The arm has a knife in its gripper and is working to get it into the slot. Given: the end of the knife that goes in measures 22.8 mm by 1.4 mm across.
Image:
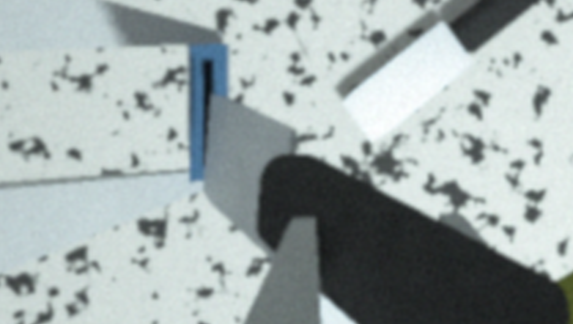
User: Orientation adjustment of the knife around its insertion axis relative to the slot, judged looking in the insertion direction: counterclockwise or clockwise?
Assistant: counterclockwise
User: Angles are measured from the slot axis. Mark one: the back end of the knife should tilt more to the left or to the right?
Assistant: left
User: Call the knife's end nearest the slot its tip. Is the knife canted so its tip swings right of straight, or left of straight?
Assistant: Left
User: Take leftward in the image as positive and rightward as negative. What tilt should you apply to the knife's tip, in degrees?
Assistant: -13.8°
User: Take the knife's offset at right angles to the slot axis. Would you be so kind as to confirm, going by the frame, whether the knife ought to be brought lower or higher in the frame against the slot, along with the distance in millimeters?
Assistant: Higher, 6 mm
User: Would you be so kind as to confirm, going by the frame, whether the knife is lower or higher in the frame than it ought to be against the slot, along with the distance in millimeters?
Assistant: Lower, 6 mm
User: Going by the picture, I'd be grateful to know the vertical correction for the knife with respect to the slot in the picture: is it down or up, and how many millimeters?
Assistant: Up, 6 mm
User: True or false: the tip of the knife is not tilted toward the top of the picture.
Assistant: False
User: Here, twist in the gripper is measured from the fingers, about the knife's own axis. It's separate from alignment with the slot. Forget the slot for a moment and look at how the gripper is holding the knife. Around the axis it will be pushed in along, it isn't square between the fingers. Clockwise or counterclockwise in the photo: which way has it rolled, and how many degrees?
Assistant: clockwise, 5.9 degrees
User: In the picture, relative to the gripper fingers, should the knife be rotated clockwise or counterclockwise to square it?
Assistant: It should be rotated counterclockwise.
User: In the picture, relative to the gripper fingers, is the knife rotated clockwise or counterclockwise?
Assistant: It's rotated clockwise.
